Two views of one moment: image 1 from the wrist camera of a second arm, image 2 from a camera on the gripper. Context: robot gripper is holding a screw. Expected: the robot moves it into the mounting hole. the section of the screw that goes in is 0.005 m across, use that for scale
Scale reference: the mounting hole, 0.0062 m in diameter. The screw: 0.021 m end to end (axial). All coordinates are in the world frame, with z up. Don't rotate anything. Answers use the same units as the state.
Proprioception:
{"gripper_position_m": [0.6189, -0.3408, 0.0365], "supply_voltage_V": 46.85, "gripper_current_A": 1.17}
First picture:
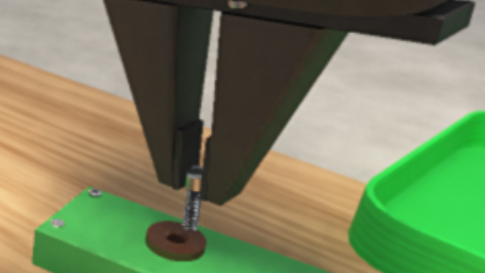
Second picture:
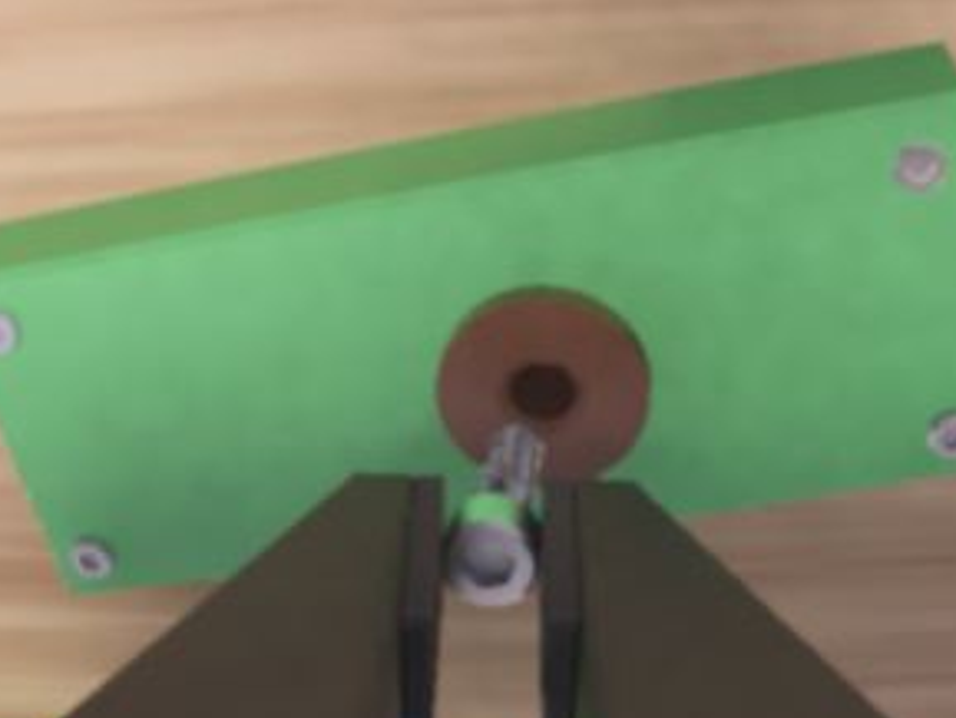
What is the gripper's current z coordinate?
0.0365

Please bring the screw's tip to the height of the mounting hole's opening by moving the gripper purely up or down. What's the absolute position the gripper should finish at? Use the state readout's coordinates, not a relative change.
[0.6189, -0.3408, 0.0327]
